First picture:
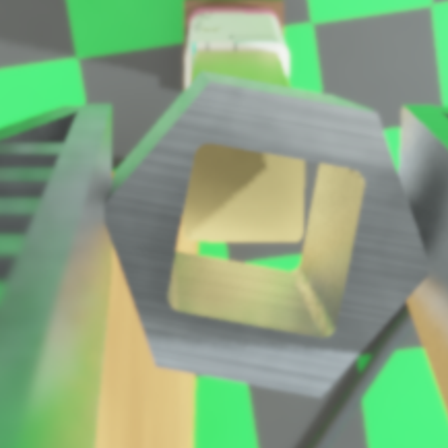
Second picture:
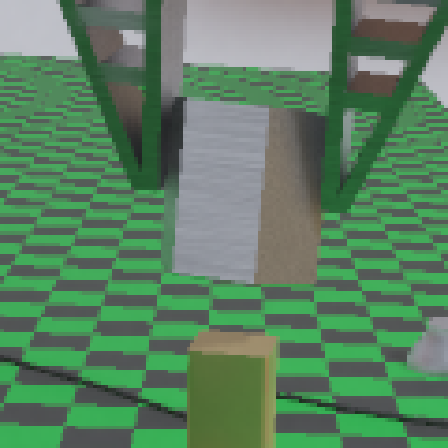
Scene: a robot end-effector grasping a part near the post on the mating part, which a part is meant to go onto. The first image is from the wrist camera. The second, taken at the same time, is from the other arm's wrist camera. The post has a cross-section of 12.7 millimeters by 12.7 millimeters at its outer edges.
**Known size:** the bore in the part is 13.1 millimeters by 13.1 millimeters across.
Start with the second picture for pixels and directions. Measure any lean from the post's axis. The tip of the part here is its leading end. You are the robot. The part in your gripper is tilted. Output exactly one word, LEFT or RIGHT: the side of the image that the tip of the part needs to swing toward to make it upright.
RIGHT

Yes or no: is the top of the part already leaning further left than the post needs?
no

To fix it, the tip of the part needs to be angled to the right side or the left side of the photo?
It needs to be angled to the right side.

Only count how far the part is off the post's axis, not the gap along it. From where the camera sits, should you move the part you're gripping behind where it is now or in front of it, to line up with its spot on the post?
In front

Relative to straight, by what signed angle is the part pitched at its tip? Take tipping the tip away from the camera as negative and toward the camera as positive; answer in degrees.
+7.8°
